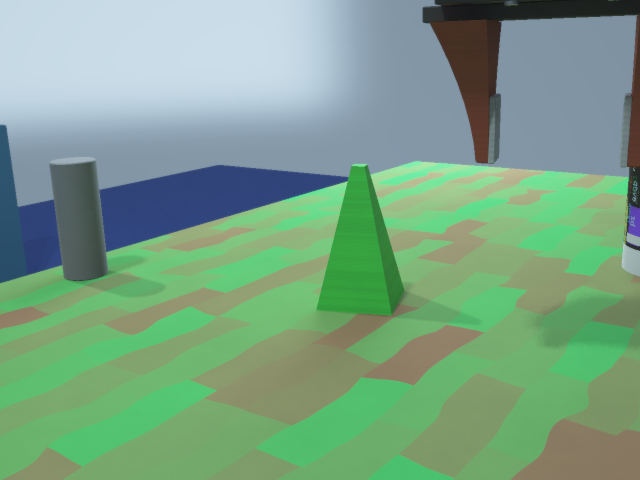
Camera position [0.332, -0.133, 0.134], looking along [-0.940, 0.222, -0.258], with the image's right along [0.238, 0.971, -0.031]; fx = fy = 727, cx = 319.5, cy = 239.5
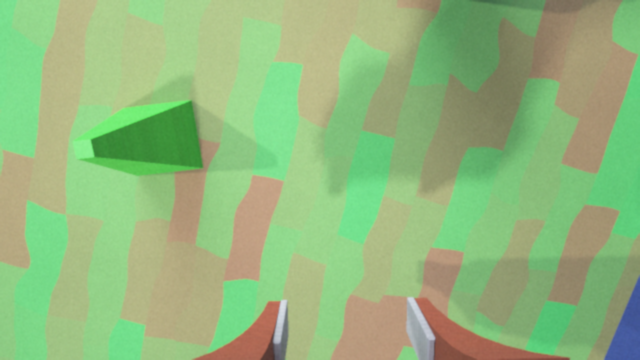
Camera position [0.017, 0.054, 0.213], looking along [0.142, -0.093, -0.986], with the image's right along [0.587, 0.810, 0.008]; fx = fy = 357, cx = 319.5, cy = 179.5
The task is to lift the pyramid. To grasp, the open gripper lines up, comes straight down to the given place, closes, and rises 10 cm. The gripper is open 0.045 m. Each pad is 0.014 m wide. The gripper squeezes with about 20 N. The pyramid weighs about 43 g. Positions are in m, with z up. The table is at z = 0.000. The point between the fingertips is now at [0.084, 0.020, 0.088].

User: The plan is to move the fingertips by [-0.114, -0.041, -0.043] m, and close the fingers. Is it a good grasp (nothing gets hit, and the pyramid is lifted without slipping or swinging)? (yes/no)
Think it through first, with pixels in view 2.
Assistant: Open fingertips: [78, 131] and [175, 129]
Their height above the table: 0.045 m
Way in: clear.
The fingers overlap it by 0.029 m from their tips.
Width at the pads: 0.019 m
Once gripped, the pads press on it about 15° from head-on.
Weight: about 43 g
Center of mass: [146, 140], 0.005 m horizontally from the middle of where it's gripped
The pads can hold that.
Answer: yes

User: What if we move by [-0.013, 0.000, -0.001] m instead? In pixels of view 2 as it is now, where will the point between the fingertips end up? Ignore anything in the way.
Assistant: [327, 289]

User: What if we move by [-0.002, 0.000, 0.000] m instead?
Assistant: [344, 311]

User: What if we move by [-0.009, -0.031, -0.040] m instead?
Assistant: [279, 292]

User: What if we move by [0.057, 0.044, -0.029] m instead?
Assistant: [488, 322]

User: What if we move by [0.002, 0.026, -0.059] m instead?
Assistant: [379, 232]

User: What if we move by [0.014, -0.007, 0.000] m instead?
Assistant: [352, 353]

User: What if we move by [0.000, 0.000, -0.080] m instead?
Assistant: [336, 243]
